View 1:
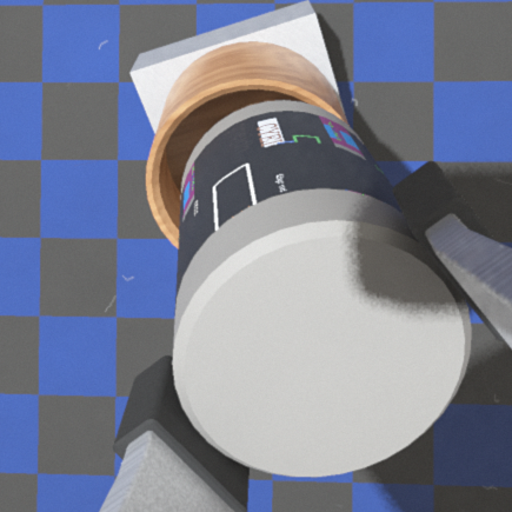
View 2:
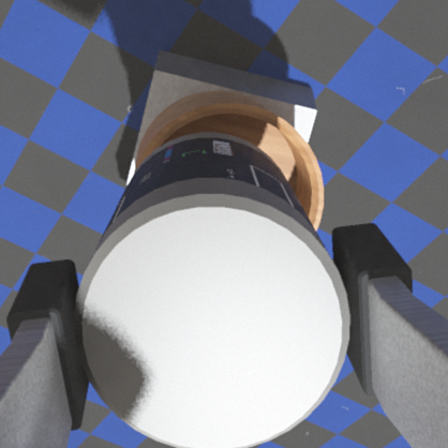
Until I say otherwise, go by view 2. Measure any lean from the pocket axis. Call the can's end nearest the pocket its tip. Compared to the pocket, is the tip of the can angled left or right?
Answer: Right.
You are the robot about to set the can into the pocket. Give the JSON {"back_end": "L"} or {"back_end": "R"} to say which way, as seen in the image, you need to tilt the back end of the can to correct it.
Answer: {"back_end": "R"}
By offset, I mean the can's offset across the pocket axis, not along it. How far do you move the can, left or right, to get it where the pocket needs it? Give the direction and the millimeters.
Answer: 8 mm right
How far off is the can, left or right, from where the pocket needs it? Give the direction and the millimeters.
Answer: 8 mm left
